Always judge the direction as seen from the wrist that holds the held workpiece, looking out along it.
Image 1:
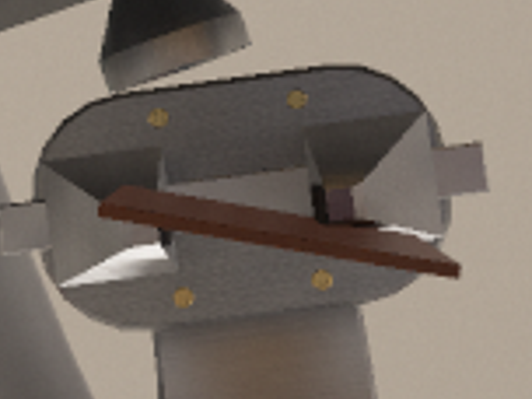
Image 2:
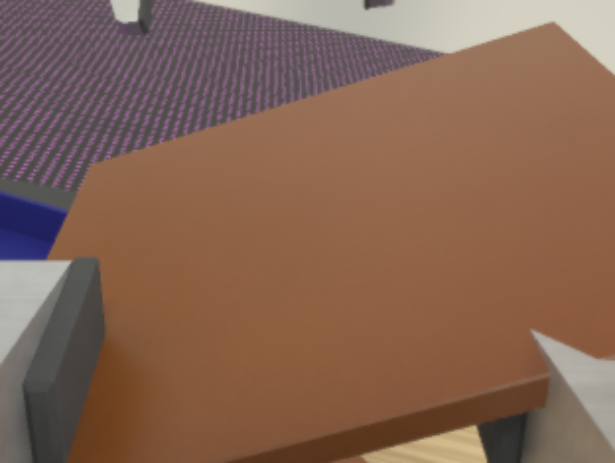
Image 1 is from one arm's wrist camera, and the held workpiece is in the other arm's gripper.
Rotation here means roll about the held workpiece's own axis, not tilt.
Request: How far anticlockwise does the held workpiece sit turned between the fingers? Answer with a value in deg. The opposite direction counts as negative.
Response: +17
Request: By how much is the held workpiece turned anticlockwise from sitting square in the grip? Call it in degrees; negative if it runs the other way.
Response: +17
